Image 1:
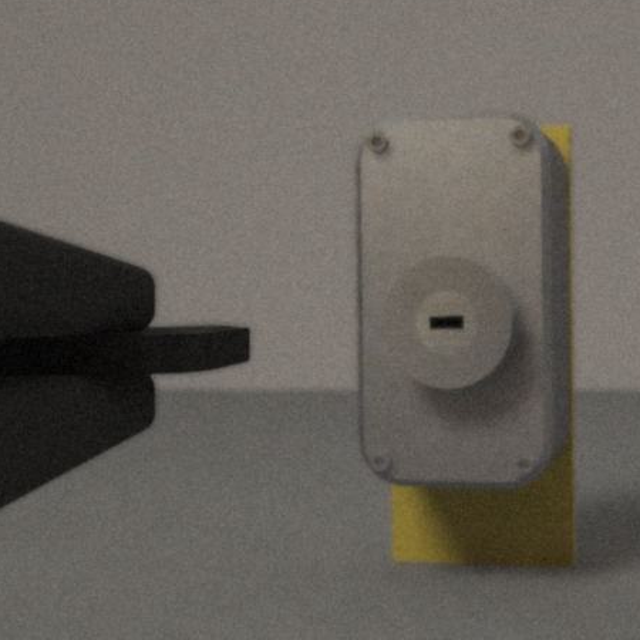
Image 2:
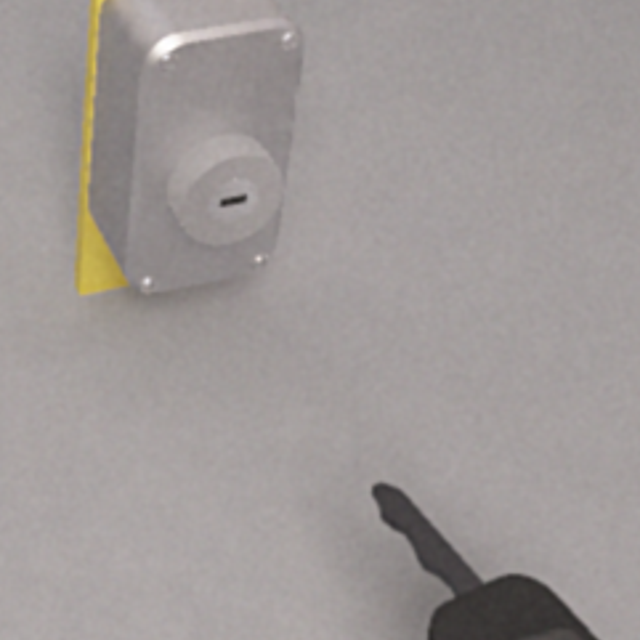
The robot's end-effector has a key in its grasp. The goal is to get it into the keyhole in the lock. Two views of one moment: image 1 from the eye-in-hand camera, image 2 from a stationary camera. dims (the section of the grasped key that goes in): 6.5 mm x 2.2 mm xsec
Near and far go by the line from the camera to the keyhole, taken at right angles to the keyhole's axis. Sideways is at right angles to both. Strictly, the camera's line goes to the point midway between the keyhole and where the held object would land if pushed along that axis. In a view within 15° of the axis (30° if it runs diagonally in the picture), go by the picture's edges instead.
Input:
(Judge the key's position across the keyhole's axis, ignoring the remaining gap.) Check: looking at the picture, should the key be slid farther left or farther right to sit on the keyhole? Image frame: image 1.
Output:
Farther right

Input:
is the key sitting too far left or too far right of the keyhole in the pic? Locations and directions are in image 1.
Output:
too far left

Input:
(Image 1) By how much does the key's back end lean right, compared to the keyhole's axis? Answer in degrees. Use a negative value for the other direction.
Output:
9

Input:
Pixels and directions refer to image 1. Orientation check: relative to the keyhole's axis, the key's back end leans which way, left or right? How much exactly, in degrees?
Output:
right, 9 degrees

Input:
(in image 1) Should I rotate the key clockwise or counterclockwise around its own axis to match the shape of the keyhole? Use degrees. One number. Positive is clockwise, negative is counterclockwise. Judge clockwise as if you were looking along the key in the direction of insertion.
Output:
-1

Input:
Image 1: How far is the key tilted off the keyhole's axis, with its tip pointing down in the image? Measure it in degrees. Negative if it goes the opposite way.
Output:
0
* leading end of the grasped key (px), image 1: (213, 333)
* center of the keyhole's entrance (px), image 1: (446, 322)
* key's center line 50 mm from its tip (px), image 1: (35, 355)
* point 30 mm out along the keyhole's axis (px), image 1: (405, 326)
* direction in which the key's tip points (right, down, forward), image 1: [0.07, 0.00, 1.00]
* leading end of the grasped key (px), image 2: (376, 487)
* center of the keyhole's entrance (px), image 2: (233, 200)
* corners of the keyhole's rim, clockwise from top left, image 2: (220, 199), (246, 193), (245, 202), (219, 207)
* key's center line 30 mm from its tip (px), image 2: (490, 618)
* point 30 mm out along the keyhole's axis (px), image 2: (293, 287)
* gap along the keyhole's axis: 8.24 cm
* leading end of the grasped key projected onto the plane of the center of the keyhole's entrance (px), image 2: (192, 207)
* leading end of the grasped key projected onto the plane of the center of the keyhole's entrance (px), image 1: (395, 320)
